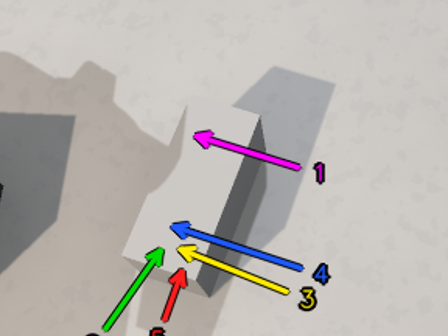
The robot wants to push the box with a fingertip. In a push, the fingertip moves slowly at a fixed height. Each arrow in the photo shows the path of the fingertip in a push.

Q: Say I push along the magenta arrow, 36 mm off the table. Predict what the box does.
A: It slides, and turns counterclockwise by about 45° (seen from above).
